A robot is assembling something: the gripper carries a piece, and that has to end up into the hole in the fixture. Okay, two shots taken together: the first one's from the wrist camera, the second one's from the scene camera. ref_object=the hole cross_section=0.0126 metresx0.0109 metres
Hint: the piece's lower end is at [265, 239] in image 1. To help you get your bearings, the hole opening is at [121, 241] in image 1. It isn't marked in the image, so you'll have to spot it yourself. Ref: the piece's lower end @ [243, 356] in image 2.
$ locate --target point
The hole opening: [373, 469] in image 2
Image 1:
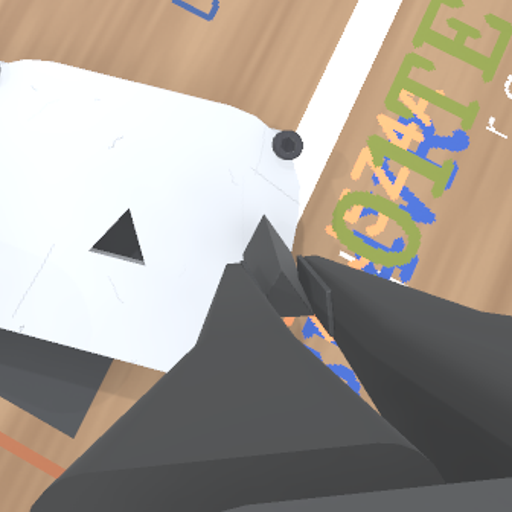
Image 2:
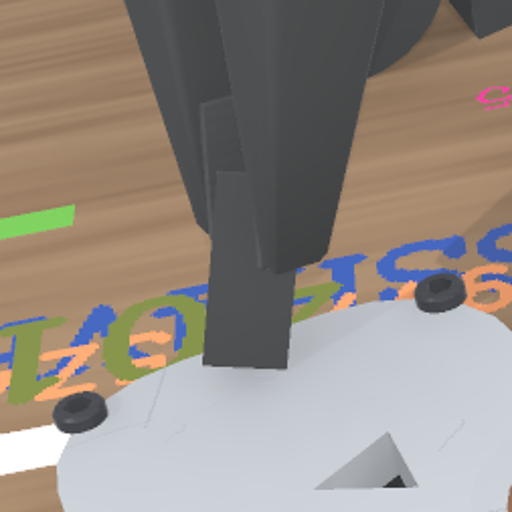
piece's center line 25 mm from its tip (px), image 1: [282, 298]
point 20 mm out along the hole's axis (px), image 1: [120, 253]
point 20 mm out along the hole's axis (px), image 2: [335, 324]
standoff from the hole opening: 1.4 mm
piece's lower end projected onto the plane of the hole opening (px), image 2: [246, 366]
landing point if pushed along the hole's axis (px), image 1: [264, 239]
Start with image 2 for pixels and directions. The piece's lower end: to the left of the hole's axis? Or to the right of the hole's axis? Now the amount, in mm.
left, 11.1 mm
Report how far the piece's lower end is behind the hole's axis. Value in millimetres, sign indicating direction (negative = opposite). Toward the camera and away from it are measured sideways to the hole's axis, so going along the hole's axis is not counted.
+28.6
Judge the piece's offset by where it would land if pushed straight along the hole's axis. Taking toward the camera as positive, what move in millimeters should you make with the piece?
28.6 mm
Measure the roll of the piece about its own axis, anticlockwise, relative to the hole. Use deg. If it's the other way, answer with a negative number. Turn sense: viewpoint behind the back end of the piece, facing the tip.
+18.7
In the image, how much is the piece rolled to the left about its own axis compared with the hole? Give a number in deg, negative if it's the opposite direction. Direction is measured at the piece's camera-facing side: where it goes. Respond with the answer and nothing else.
-18.7
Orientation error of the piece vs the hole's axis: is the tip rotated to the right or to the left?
left
